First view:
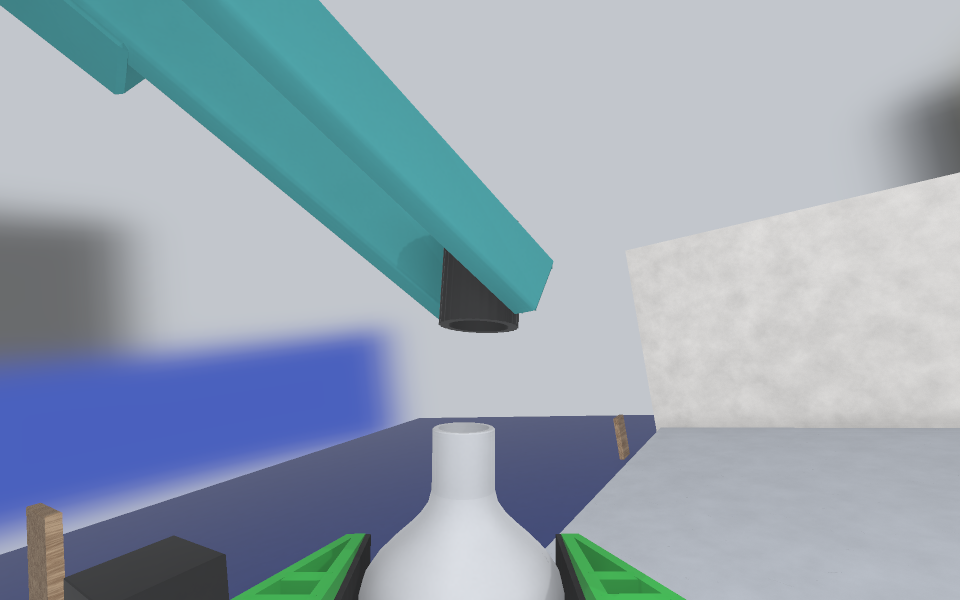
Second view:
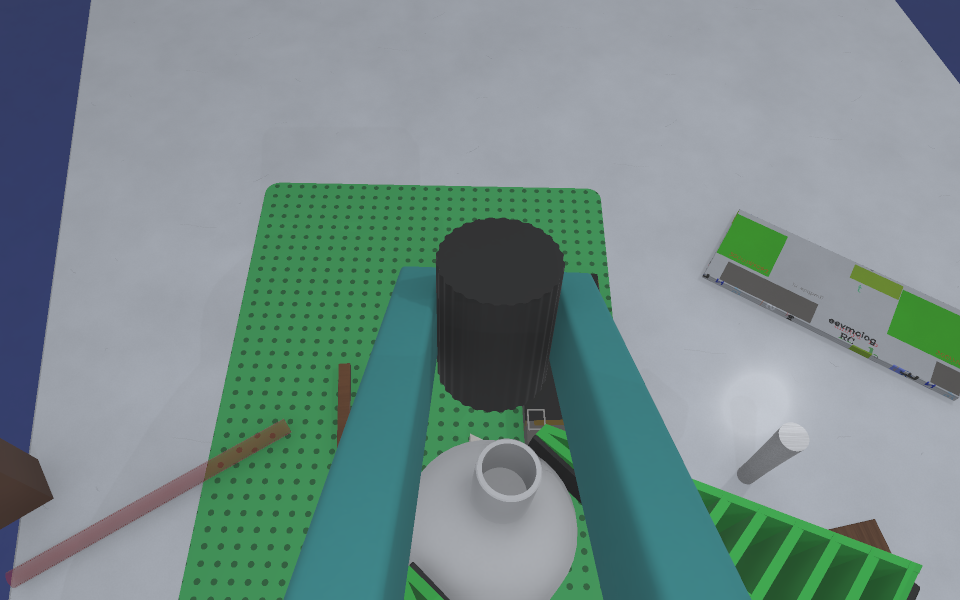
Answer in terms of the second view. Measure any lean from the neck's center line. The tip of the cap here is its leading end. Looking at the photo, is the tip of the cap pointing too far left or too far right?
It's pointing too far right.

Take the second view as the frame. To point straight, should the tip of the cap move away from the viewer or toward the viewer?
away

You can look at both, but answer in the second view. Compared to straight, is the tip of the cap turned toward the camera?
Yes

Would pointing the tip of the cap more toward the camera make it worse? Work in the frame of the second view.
Yes

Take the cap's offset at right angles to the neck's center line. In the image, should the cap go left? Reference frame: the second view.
No

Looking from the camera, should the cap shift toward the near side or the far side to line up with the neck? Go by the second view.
Near side

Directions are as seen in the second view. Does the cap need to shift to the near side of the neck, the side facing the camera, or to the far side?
near
